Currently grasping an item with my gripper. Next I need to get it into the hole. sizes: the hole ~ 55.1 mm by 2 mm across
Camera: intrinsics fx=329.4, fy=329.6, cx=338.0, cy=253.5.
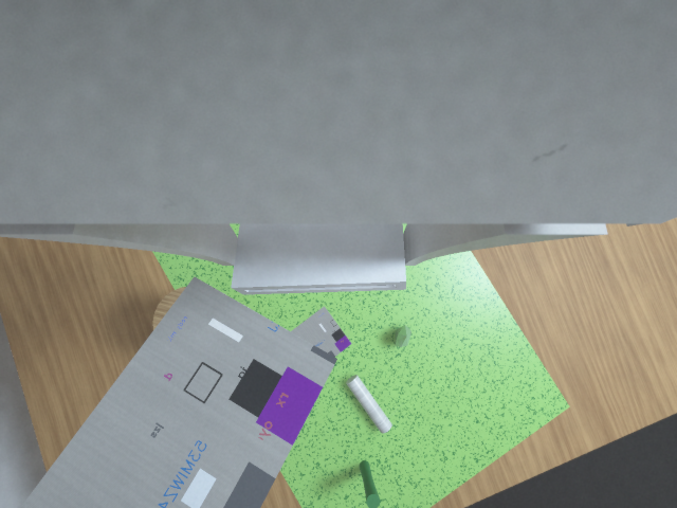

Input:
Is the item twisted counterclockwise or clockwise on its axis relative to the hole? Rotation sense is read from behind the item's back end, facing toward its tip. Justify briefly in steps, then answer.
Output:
Across its tip, its midline runs from (198,278) to (333,356)
Matched to the hole, that would run from (205,284) to (332,353)
So it's rolled about 14° clockwise
Answer: Clockwise

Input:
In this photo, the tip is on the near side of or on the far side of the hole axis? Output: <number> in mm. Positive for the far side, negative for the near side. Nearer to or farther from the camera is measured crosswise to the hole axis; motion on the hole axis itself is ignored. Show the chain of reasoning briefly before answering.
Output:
Tip at (264,316), hole at (318,288)
Gap along the axis ≈ 12.6 mm
Pushed straight in, it lands at (267,279)
Its miss has a component of 6.9 px to the near side
Scale that way ≈ 0.78 px/mm
Offset = 6.9 / 0.78 = 8.8 mm
Answer: -8.8

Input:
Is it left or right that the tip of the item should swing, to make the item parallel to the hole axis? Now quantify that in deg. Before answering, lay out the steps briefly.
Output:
Tip at (264,316)
50 mm back along its center line: (161,479)
If it were straight, that would be at (246,504)
The difference has a component of 89.9 px left
At about 3.89 px/mm, that's 89.9 / 3.89 = 23.1 mm
Its back end leans asin(23.1 / 50) = 28° that way, so its tip points right
Answer: 28° left
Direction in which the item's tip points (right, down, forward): [0.48, -0.81, 0.34]
